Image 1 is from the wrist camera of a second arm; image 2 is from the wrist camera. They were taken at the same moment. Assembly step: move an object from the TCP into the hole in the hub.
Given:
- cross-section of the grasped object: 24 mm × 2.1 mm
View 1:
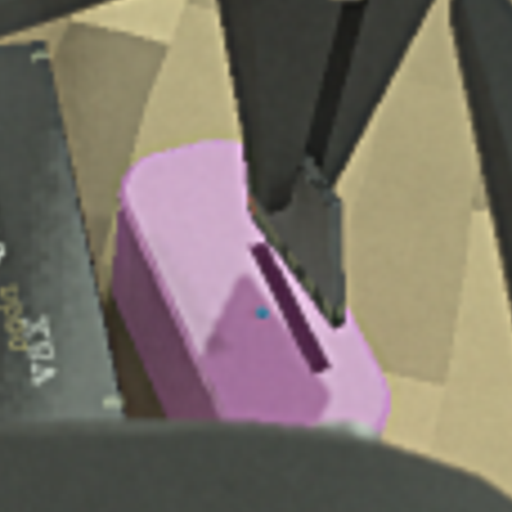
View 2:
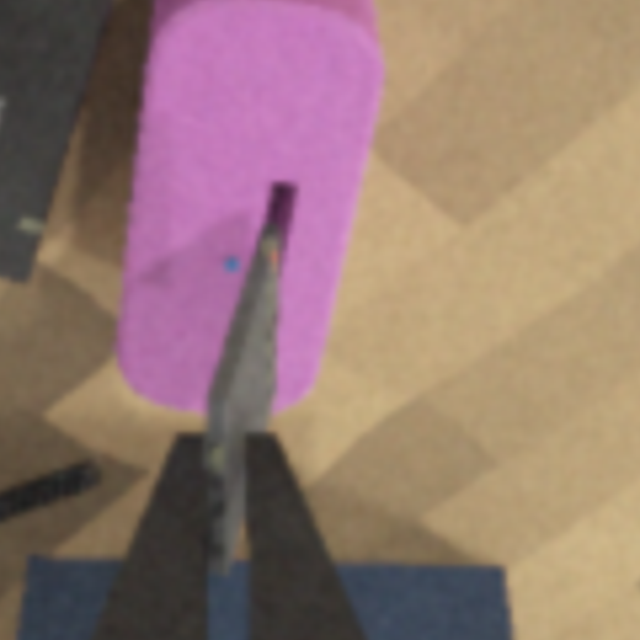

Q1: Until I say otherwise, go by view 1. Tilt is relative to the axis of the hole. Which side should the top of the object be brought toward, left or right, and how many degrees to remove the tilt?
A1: Right, 9°
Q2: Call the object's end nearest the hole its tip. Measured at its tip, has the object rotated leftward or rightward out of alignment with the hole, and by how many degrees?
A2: Rightward, 9°
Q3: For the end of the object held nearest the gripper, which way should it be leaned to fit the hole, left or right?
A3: right
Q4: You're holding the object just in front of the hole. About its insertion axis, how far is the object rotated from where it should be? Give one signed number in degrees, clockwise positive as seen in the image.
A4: -8°
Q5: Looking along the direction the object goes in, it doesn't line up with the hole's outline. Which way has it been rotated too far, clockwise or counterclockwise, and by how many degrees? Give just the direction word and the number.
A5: counterclockwise 8
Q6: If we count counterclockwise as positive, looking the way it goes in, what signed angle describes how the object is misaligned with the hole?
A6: 8°
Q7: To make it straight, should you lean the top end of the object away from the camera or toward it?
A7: away
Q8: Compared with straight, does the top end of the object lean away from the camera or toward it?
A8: toward
